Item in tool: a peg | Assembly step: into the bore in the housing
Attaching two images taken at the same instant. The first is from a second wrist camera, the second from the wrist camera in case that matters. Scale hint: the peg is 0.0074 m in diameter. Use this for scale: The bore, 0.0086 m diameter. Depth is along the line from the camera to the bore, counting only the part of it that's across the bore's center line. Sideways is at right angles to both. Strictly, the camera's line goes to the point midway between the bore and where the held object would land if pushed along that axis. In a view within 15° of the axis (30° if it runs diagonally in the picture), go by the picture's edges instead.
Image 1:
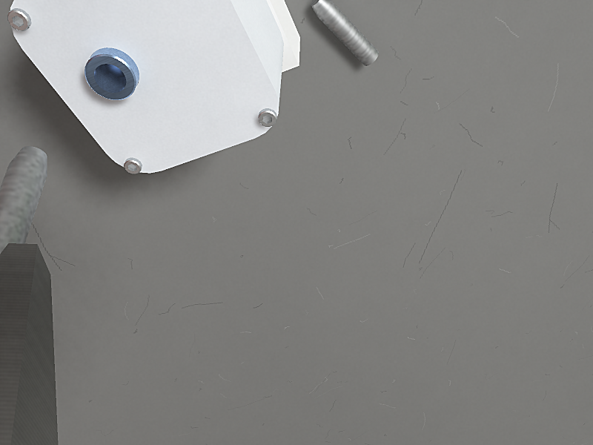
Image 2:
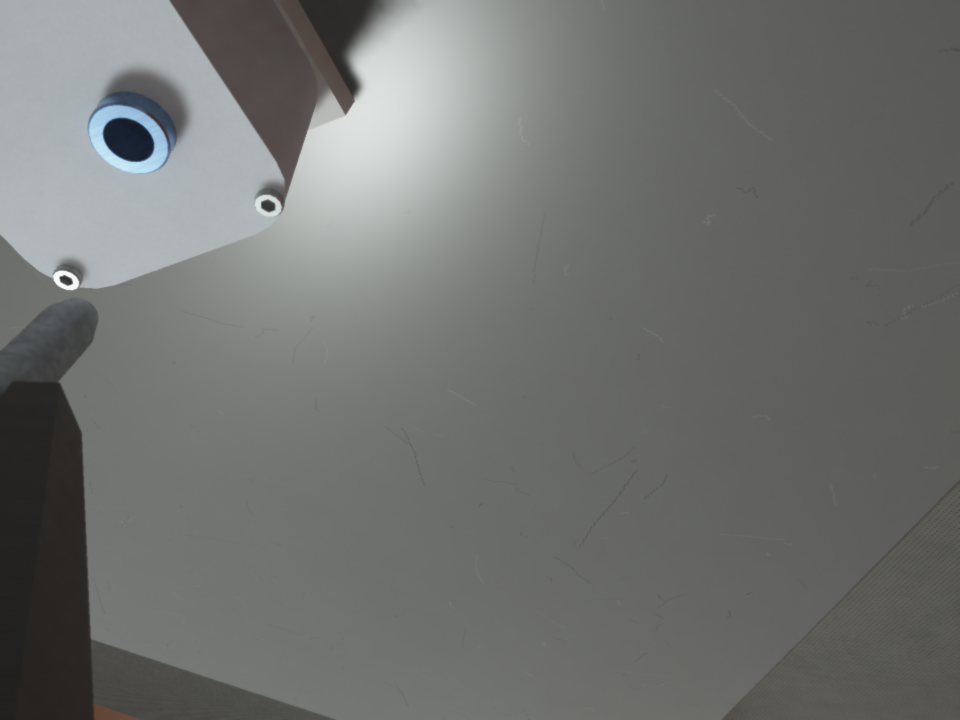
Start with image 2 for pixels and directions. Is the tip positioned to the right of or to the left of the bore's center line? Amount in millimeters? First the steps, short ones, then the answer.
Tip at (79, 314), bore at (128, 140)
Gap along the axis ≈ 40.0 mm
Pushed straight in, it lands at (160, 161)
Its miss has a component of 38.4 px to the right
Scale that way ≈ 6.37 px/mm
Offset = 38.4 / 6.37 = 6.0 mm
Answer: 6.0 mm right
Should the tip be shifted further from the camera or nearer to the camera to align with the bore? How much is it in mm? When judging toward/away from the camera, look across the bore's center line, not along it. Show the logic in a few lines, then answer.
Image 2: tip at (79, 314), bore at (128, 140)
Image 1: tip at (34, 153), bore at (110, 78)
Let g be the gap along the axis, d the offset away from image 2's camera, and s the offset to the right in image 2
s ≈ 6.0 mm
In image 2 it looks 24.5 mm out along the axis: 0.6 g + 0.8 d - 0.02 s = 24.5
In image 1 it looks 21.8 mm out along the axis: 0.56 g - 0.83 d - 0.01 s = 21.8
Solving: g = 40.1 mm, d = 0.7 mm
Answer: 0.7 mm nearer
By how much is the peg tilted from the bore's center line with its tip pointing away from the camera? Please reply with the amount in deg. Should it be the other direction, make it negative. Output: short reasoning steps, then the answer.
If it were straight, the peg would be seen about 48° from end-on
It's seen about 34° from end-on
Its rear end leans 48 - 34 = 14° nearer to the camera, so its tip points further from the camera
Answer: 14
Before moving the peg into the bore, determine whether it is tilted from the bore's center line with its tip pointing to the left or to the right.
Right
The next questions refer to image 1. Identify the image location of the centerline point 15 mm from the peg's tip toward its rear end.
(12, 214)
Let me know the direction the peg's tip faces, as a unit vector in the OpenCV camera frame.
[0.04, -0.87, 0.50]
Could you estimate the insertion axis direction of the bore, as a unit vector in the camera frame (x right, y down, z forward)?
[0.02, -0.69, 0.72]
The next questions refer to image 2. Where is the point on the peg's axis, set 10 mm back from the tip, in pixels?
(48, 346)
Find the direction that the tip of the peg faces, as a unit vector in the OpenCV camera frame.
[0.00, -0.46, 0.89]
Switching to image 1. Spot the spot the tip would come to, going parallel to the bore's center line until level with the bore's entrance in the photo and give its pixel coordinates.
(90, 64)
